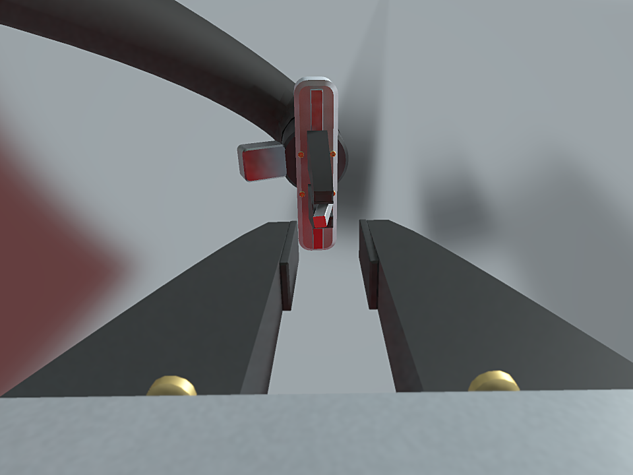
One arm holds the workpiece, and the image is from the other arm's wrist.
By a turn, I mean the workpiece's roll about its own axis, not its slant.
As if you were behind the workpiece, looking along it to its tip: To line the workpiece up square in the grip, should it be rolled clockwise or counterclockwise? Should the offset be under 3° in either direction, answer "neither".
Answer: counterclockwise

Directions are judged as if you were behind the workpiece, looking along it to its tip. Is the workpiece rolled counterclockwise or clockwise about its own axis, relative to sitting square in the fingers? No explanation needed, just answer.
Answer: clockwise

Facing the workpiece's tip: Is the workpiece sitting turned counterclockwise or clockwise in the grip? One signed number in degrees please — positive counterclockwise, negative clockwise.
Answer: 9
